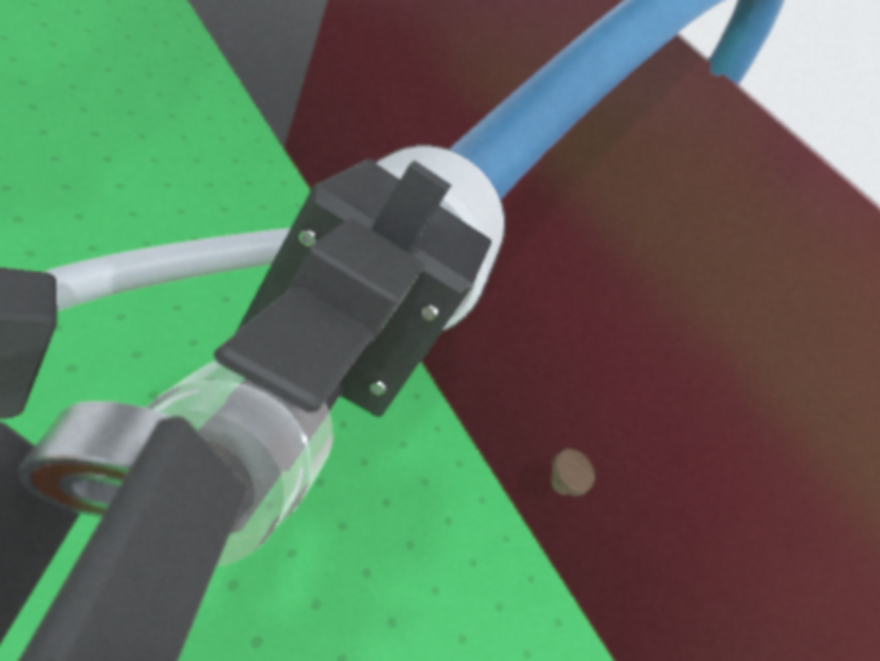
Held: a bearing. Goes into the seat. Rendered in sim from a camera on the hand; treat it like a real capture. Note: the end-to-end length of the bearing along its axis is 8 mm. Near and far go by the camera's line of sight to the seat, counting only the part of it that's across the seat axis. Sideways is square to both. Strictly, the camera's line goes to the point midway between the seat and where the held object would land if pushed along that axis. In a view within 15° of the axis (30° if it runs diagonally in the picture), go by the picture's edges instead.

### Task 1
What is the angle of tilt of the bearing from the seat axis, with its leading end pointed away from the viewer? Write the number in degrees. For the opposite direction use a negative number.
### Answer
-24.9

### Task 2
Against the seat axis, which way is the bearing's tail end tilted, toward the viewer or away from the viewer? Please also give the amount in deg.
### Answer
Away, 24.9°

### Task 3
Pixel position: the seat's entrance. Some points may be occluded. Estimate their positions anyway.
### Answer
[192, 491]

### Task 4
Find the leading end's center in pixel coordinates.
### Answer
[137, 439]

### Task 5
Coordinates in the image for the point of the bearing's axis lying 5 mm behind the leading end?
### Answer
[118, 470]

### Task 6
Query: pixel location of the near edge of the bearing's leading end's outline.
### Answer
[174, 417]

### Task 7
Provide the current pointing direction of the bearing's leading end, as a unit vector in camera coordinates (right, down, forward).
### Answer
[-0.01, -0.69, 0.72]

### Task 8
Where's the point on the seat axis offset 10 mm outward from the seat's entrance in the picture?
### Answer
[158, 527]

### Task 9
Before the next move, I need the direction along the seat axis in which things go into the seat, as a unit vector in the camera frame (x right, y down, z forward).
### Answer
[-0.09, -0.20, 0.98]

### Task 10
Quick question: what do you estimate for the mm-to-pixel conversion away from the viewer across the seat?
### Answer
5.2

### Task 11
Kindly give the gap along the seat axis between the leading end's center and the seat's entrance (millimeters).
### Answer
12 mm

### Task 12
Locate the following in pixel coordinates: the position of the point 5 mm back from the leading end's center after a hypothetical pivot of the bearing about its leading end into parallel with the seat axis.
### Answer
[114, 456]

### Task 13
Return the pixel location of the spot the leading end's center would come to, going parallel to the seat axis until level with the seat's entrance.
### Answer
[181, 406]

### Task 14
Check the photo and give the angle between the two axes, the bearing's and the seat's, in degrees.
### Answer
32.1°
